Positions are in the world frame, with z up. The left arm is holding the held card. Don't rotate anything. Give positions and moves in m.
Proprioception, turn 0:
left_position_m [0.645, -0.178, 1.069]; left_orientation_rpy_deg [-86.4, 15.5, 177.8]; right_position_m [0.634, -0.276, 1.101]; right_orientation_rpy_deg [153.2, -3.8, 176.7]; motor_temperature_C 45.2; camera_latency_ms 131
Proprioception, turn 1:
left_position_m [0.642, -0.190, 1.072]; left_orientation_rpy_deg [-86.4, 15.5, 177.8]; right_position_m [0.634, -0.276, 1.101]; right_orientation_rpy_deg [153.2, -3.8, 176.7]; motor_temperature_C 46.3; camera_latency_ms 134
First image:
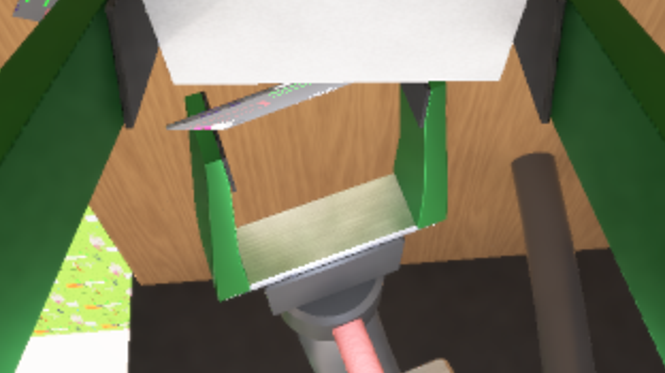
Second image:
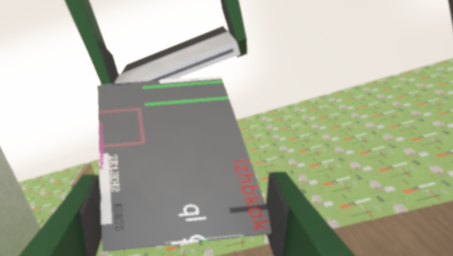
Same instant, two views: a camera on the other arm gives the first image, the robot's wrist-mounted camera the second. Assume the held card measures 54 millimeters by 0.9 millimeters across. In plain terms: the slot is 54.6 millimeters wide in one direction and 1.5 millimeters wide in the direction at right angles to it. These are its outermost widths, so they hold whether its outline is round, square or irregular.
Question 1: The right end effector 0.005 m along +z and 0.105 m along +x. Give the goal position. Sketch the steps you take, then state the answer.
Now at [0.634, -0.276, 1.101]
Move by [0.105, 0.000, 0.005]
x: 0.634 + 0.105 = 0.739
y: -0.276 + 0.000 = -0.276
z: 1.101 + 0.005 = 1.106
Answer: [0.739, -0.276, 1.106]
